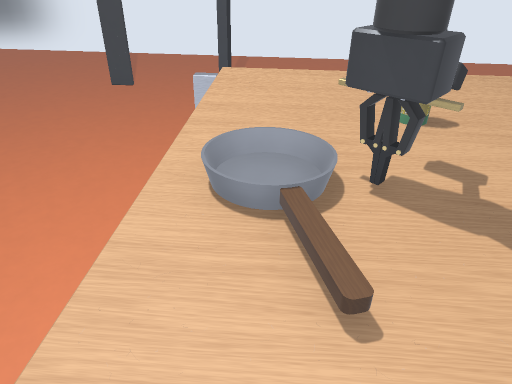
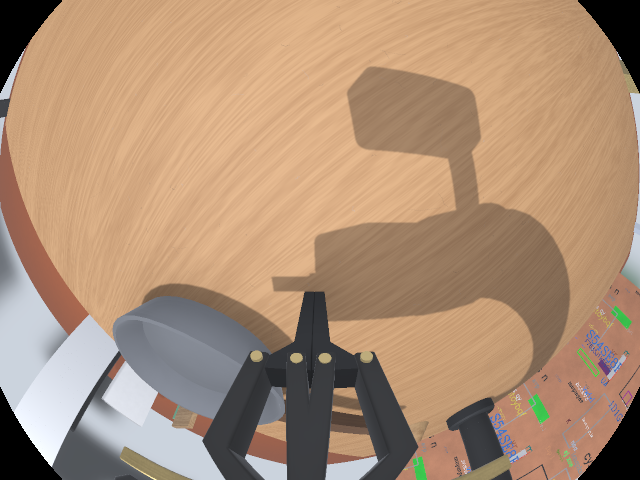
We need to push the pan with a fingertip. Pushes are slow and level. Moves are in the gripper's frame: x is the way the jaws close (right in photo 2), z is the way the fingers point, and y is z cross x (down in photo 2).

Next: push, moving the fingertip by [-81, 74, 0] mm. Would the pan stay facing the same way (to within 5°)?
Yes.

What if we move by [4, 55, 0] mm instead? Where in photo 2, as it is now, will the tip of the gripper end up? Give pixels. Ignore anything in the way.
[323, 360]
